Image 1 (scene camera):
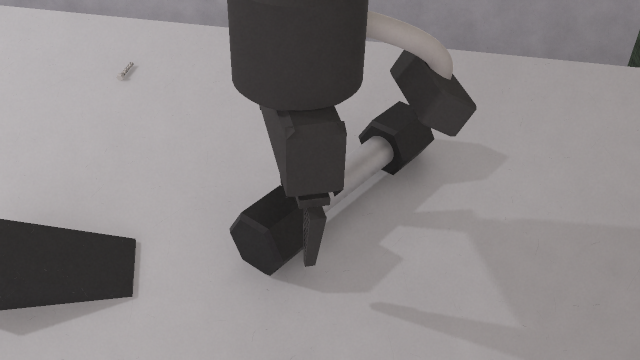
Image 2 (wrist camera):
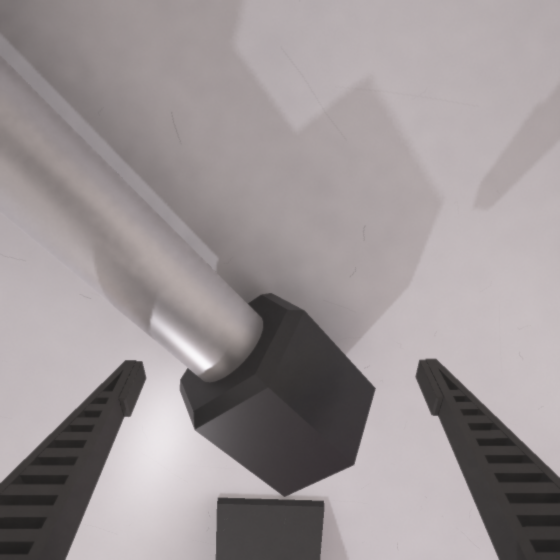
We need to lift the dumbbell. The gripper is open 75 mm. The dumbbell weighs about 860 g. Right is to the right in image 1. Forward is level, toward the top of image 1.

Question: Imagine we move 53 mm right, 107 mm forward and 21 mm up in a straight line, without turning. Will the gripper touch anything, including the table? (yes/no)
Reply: no
